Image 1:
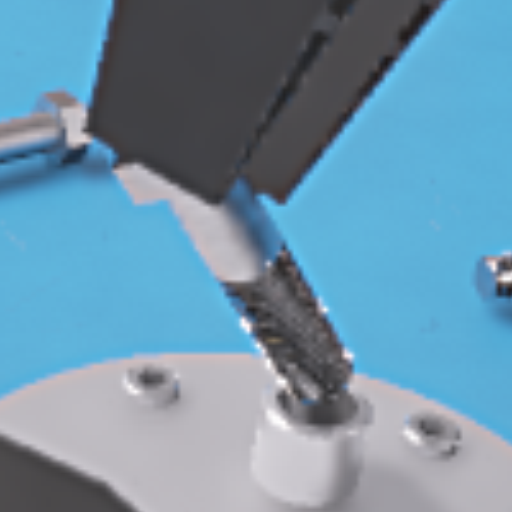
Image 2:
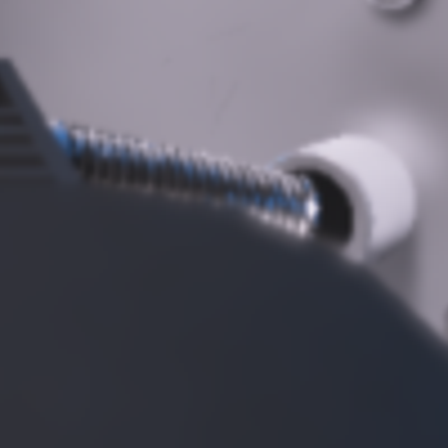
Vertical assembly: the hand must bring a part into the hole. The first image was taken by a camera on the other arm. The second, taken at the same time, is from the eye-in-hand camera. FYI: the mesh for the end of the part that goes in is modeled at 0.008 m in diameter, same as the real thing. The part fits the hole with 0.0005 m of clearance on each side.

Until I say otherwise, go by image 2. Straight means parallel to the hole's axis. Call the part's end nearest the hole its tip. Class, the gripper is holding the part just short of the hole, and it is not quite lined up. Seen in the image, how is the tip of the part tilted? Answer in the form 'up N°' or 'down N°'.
down 26°
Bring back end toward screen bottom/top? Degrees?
Toward screen bottom, 26°
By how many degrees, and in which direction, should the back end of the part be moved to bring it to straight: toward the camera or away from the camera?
24°, toward the camera
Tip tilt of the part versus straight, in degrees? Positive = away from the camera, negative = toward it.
-24°
